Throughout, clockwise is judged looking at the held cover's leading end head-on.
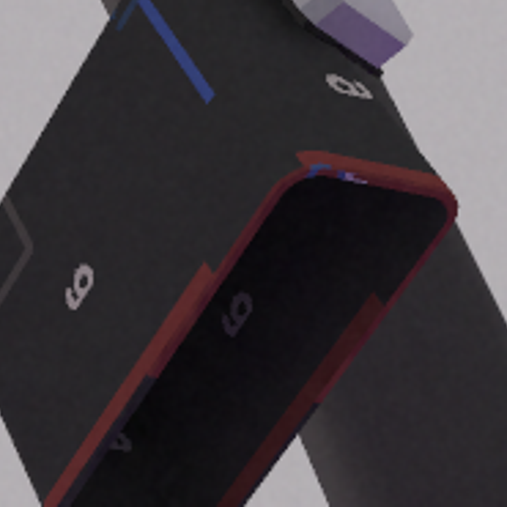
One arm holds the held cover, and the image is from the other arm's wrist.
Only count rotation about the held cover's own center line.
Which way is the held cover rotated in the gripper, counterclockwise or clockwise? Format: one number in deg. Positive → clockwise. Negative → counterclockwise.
-19.5
